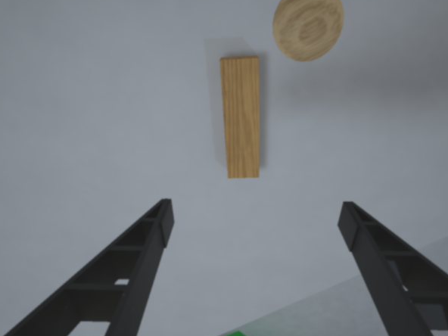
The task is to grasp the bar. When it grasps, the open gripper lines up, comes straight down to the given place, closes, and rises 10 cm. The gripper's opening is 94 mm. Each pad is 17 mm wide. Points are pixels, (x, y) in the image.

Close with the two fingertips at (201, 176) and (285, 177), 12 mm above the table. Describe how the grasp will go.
It's held firmly, and lifts cleanly.
